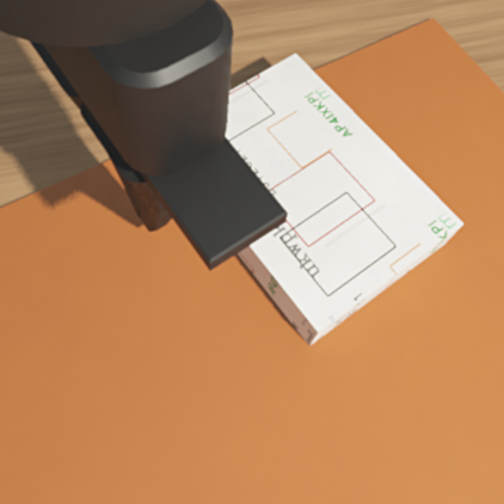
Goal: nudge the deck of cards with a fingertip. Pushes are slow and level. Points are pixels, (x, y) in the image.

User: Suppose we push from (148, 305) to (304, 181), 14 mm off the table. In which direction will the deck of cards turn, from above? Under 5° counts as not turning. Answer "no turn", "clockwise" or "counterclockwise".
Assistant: no turn
